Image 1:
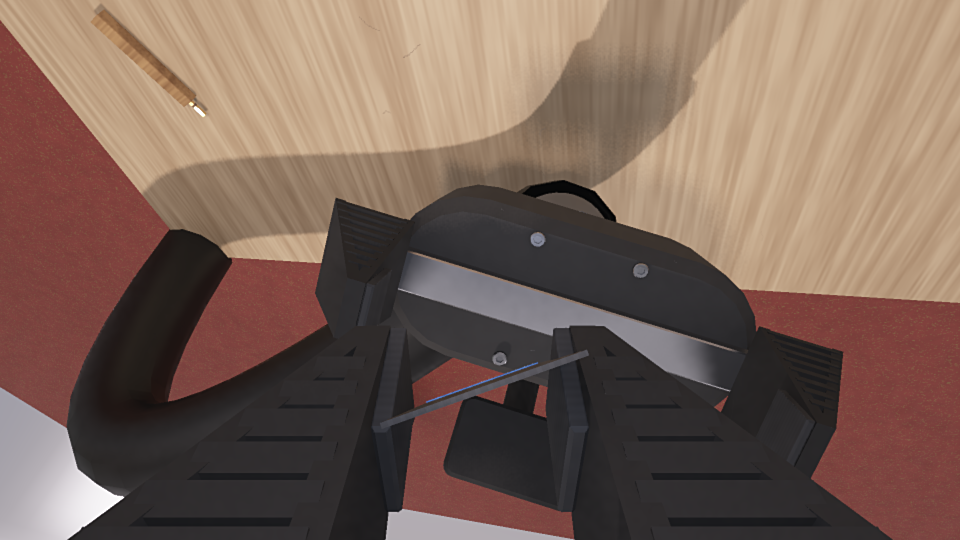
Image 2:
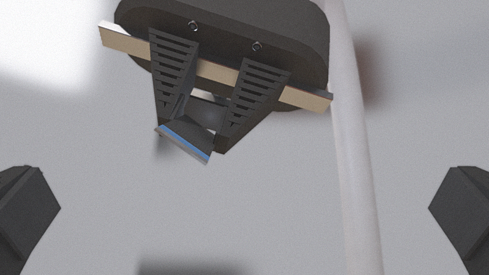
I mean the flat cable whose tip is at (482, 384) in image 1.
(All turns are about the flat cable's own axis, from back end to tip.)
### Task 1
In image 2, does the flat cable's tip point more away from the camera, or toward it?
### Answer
Toward
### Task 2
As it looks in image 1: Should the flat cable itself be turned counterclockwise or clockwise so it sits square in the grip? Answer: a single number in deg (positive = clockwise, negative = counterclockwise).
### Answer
19
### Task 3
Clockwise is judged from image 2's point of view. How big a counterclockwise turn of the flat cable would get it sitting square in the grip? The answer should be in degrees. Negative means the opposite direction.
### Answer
19
